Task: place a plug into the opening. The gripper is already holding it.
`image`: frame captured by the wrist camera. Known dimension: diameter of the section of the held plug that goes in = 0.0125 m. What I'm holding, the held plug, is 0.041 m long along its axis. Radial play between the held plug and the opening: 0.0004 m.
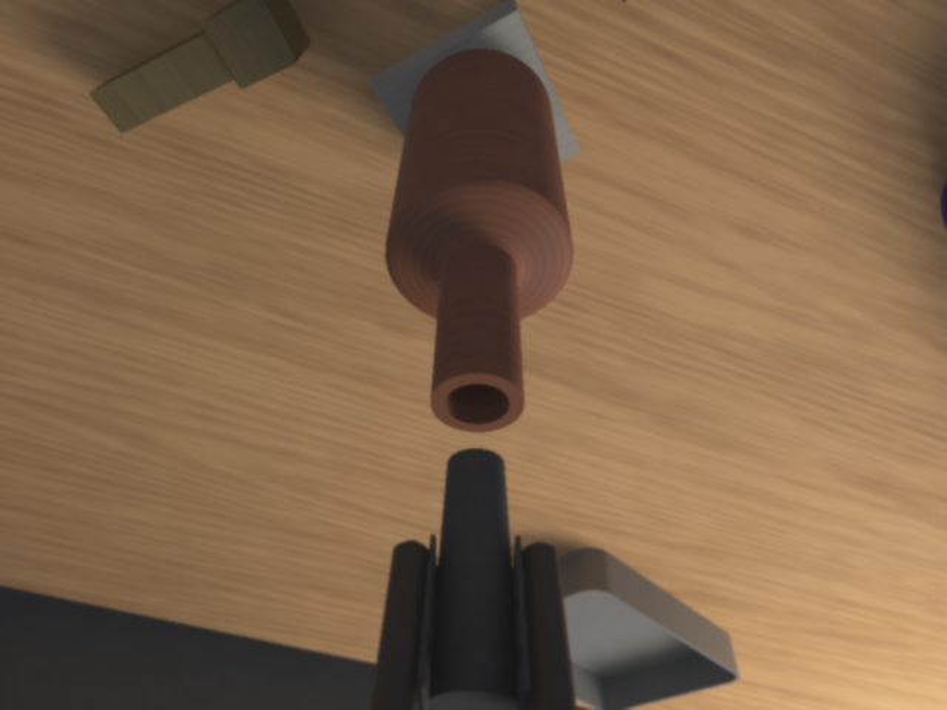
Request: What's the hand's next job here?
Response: It's lined up and straight, so push it straight in.
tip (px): [475, 464]
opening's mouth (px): [477, 404]
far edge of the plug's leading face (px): [475, 480]
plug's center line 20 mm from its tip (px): [474, 566]
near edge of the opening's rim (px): [477, 383]
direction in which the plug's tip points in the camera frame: [0.01, -0.73, 0.68]
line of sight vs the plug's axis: 57°
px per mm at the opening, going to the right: 4.9
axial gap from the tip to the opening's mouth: 14.6 mm
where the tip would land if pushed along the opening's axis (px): [476, 403]
